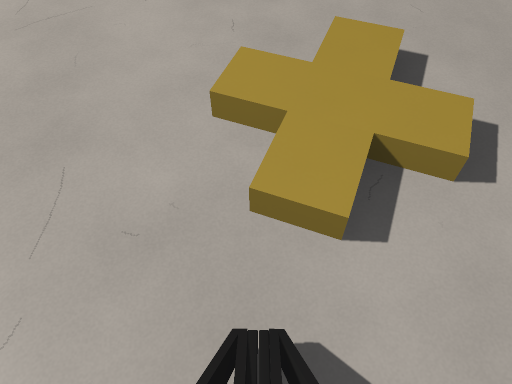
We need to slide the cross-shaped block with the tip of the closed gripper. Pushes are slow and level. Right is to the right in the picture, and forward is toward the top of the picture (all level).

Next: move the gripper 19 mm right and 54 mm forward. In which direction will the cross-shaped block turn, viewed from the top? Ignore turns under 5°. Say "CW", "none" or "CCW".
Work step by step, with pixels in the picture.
The push goes from [258, 341] to [324, 150].
In the picture, it goes mostly up.
The center of mass is at [337, 107].
The push's line passes through the center of mass.
Pushing up, through the center of mass, slides it with almost no turn.
Answer: none
